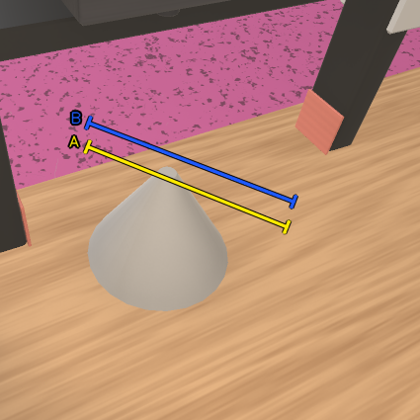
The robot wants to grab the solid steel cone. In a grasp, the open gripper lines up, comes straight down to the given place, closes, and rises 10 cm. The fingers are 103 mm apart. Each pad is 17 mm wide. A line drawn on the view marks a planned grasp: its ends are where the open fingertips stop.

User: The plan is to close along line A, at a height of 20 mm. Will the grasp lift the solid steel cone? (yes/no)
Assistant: no
